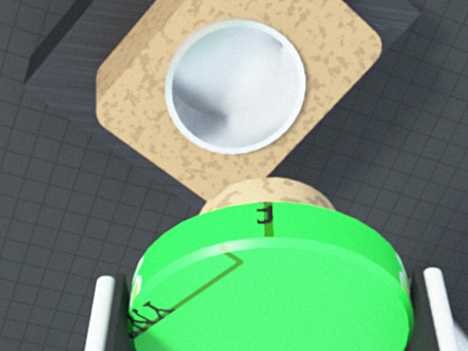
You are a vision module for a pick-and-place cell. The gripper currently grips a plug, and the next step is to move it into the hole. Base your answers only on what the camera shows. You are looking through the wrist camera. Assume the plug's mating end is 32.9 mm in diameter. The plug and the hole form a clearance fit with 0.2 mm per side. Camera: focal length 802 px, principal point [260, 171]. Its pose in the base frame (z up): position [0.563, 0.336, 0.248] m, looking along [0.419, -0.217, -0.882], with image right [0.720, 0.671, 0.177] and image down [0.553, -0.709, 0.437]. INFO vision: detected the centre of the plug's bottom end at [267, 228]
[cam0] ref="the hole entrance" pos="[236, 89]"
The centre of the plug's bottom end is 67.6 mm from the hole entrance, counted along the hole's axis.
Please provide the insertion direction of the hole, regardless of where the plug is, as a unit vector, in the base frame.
[0.00, 0.00, -1.00]
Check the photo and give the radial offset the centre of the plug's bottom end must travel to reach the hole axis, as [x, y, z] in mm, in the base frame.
[2.1, 4.3, 0.0]
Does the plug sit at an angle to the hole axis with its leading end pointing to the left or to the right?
Right
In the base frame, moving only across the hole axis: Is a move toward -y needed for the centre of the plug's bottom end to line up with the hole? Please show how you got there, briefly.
Move to the right ≈ 4.8 mm, along [0.46, 0.89, 0.00]
Move further from the camera ≈ -0.1 mm, along [0.89, -0.46, 0.00]
y: 4.8 × 0.89 + -0.1 × -0.46 = 4.3 mm
Final answer: No
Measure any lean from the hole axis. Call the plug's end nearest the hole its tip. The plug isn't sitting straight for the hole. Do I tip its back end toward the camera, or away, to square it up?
Toward
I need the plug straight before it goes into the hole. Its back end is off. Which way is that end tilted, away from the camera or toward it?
Away from the camera.
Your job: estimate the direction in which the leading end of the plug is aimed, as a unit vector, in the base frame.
[-0.08, 0.31, -0.95]
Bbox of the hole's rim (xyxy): [171, 26, 298, 148]
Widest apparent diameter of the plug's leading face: 140 px
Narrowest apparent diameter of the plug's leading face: 96 px
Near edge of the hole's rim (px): [213, 31]
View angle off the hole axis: 22°
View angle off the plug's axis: 47°
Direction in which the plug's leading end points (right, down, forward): [-0.01, -0.68, 0.73]
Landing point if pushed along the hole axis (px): [219, 96]
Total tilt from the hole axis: 19°
